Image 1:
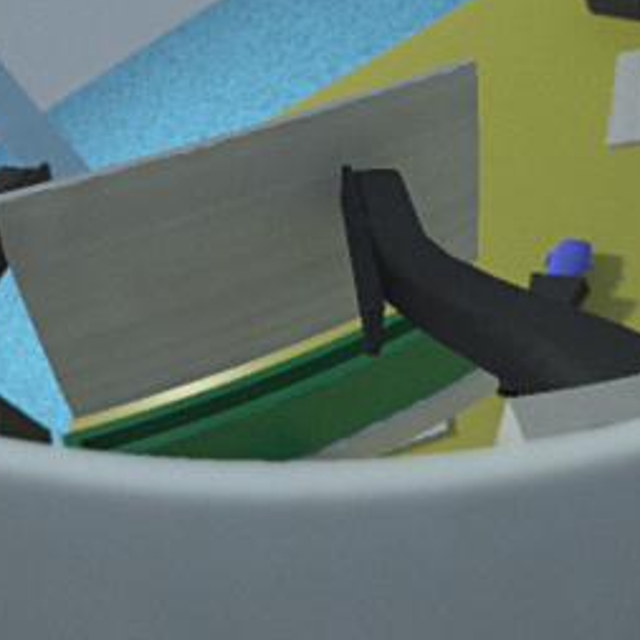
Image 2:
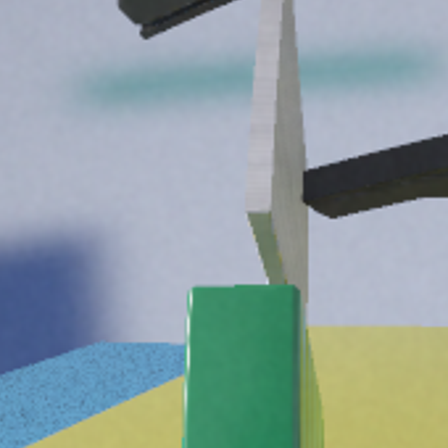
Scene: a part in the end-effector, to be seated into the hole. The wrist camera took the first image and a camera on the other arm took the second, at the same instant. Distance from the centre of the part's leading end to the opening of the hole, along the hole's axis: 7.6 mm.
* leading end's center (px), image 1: (293, 340)
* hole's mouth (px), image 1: (295, 374)
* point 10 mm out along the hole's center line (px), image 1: (287, 328)
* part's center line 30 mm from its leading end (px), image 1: (266, 165)
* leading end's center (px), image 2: (286, 317)
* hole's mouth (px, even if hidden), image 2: (282, 373)
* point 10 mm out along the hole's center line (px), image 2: (283, 299)
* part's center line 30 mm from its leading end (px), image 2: (292, 124)
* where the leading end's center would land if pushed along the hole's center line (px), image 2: (286, 374)
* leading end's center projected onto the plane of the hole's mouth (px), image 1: (299, 375)
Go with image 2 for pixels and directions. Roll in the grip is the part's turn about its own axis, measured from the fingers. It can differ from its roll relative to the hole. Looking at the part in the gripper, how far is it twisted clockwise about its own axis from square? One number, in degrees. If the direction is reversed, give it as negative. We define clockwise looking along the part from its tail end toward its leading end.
-25
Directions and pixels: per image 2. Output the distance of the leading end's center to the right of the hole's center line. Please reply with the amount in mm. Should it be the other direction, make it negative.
1
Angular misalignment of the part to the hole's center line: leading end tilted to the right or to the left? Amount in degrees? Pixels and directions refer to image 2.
0 degrees
